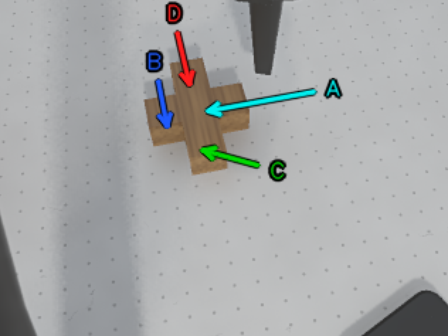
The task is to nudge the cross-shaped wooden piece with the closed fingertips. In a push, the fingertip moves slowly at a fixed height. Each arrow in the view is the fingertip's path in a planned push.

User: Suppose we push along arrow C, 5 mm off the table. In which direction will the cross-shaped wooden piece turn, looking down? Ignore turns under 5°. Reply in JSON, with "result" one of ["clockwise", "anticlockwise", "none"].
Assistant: {"result": "clockwise"}
